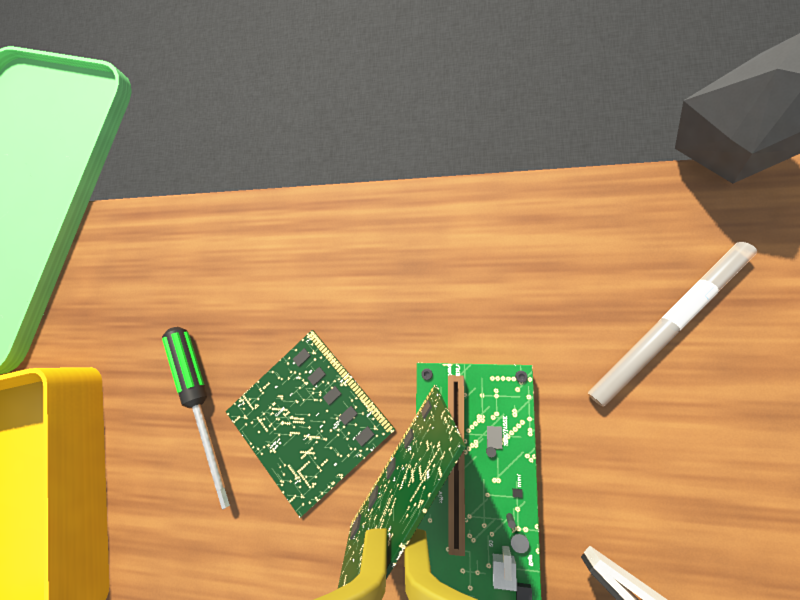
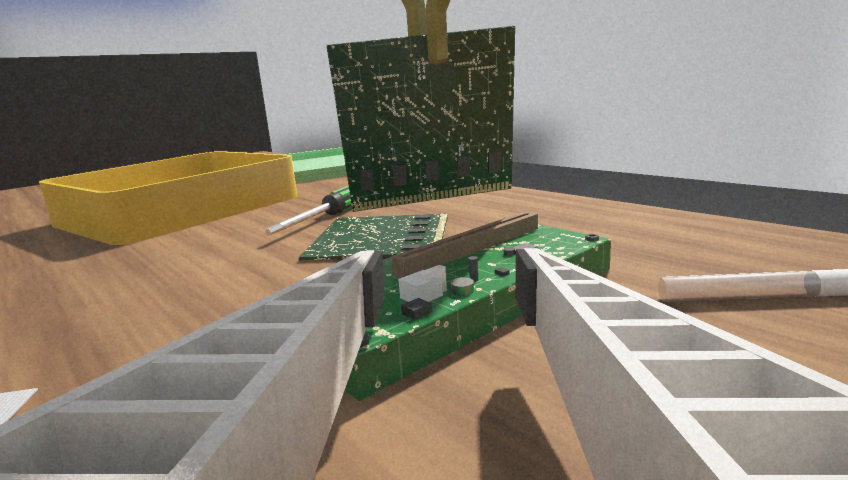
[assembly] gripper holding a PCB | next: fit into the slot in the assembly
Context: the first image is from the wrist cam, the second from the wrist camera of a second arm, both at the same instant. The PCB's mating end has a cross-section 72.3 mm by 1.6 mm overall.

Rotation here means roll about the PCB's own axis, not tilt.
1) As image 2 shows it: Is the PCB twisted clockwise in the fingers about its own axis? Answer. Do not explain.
Yes
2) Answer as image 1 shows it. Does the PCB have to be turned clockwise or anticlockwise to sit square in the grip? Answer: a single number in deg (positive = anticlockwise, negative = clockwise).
31
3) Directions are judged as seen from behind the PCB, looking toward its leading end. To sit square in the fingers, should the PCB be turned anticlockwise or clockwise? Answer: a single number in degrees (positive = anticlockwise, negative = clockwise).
31
